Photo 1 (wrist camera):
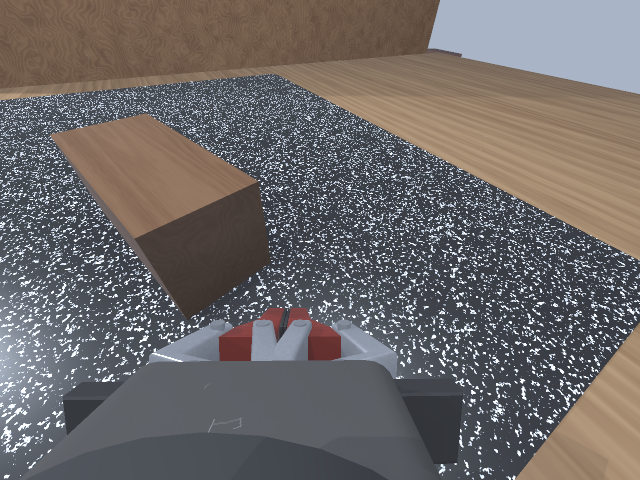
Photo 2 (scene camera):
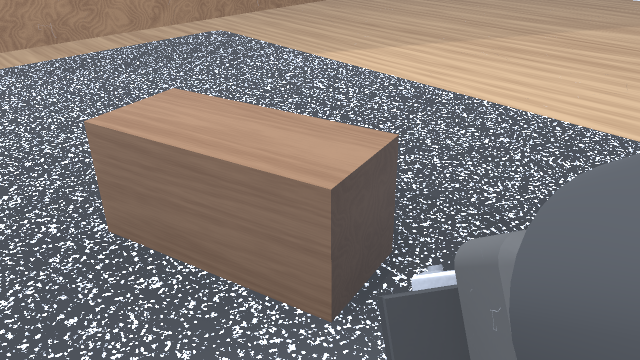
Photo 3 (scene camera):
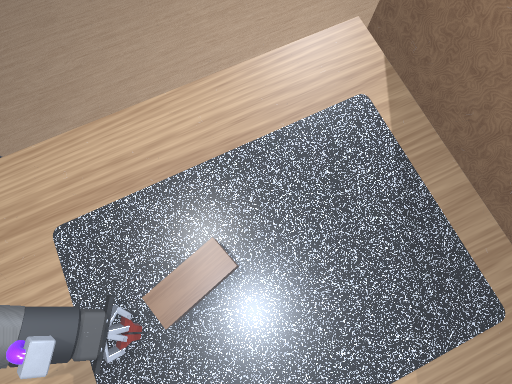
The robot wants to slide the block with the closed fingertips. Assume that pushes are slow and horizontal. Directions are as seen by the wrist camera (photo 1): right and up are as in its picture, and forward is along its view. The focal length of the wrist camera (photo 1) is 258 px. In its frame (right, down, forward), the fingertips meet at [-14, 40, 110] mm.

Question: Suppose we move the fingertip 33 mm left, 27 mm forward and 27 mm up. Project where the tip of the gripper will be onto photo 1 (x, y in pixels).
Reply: [231, 264]

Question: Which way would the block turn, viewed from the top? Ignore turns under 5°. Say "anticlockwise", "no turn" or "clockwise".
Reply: no turn
